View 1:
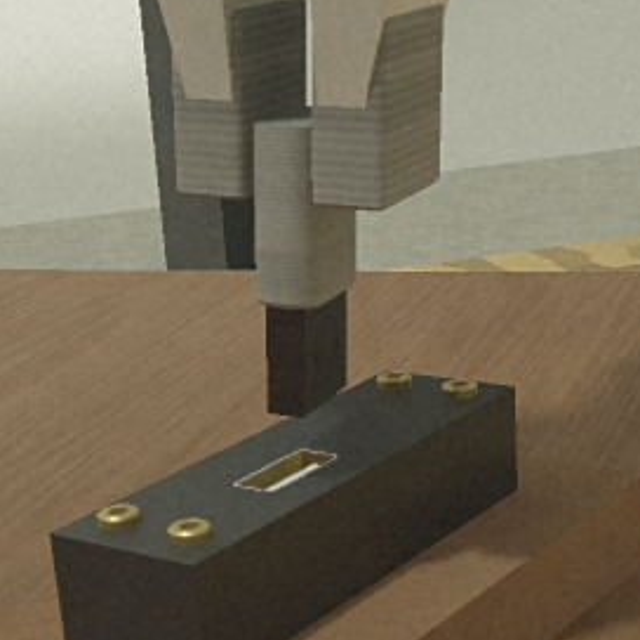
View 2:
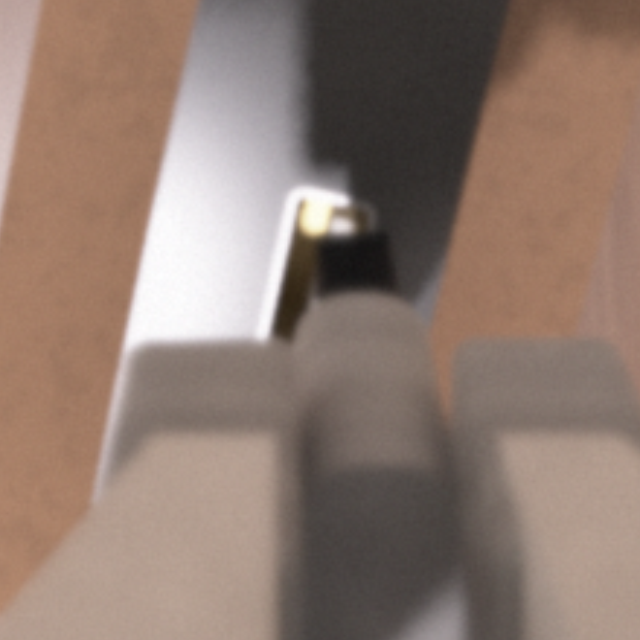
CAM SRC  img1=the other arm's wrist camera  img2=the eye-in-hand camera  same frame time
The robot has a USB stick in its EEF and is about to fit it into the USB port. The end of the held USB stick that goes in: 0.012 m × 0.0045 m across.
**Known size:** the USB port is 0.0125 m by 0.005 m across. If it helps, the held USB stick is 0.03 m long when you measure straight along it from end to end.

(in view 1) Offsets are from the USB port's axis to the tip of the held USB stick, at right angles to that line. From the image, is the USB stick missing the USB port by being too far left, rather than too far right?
No
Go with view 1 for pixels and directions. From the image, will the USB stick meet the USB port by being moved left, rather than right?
Yes
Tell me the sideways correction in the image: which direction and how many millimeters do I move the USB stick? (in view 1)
Left, 3.0 mm
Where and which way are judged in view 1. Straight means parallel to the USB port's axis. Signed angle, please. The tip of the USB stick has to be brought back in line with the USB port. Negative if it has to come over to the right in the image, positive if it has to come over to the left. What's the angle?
-4°
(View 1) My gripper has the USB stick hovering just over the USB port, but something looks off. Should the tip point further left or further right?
Further right.
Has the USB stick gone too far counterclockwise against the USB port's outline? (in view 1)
Yes
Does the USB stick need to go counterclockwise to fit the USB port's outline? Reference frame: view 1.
No
